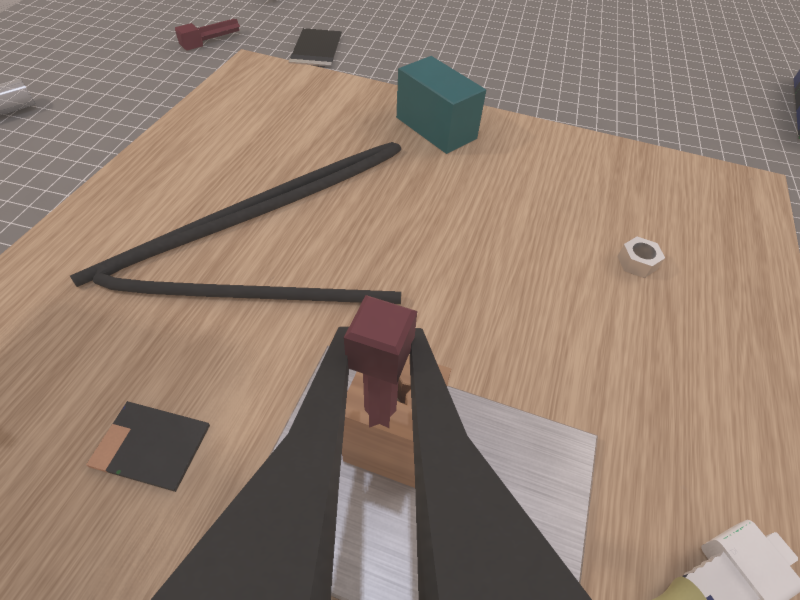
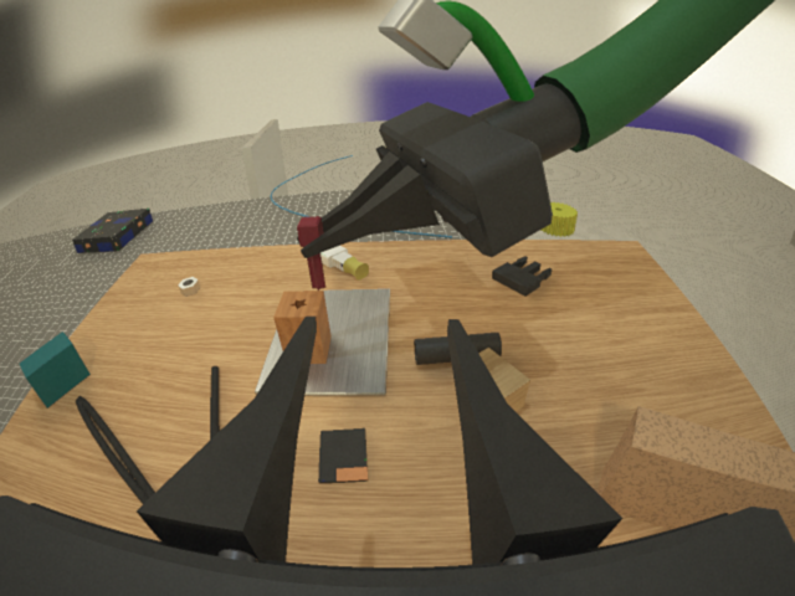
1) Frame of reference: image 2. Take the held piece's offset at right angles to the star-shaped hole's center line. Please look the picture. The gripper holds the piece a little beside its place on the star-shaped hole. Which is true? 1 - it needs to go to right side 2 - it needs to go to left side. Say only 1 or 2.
2
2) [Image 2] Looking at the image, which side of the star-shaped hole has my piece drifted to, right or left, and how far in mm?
Right, 13 mm
